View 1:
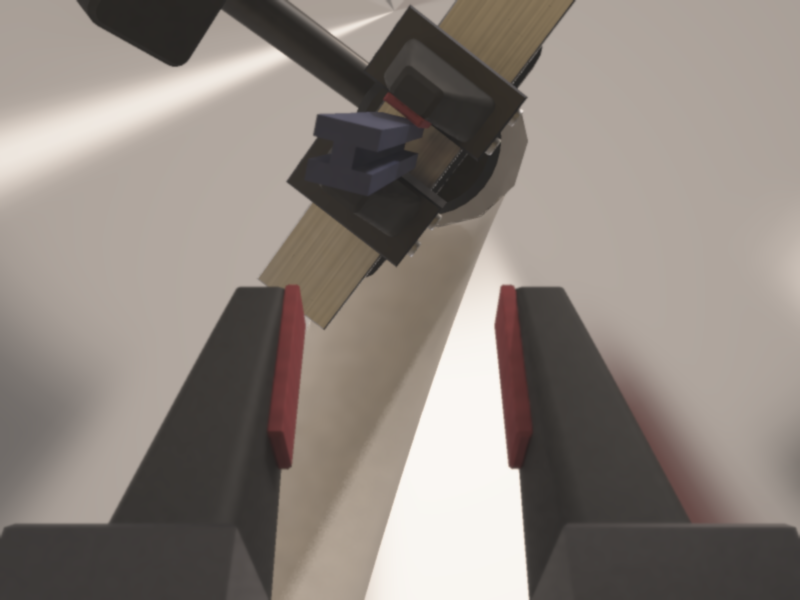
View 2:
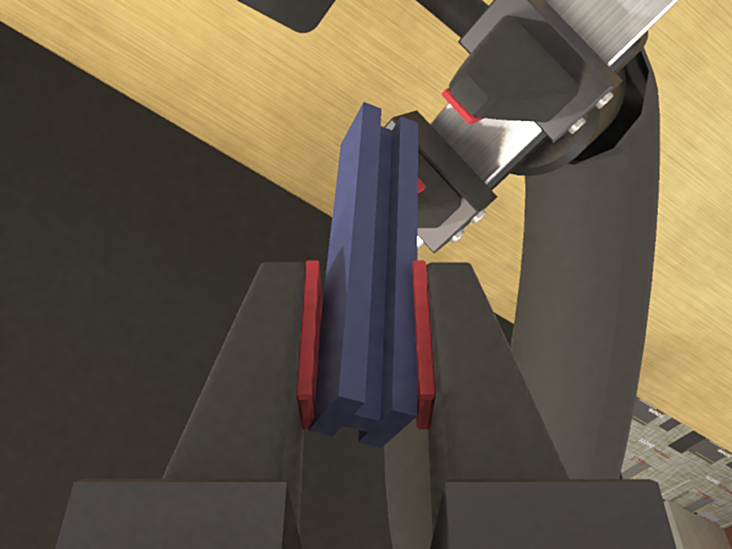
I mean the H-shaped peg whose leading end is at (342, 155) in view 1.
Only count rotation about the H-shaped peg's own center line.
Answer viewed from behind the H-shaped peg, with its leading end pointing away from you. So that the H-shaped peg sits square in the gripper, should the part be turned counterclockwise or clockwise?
Counterclockwise
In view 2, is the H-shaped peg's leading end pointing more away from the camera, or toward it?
Away
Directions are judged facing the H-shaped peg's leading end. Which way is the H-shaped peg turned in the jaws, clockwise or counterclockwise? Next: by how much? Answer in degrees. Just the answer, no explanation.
Counterclockwise, 24 degrees
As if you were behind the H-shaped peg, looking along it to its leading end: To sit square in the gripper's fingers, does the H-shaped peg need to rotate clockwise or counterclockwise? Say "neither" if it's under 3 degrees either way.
Counterclockwise
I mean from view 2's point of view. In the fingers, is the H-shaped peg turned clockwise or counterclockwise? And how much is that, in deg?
Clockwise, 24 degrees
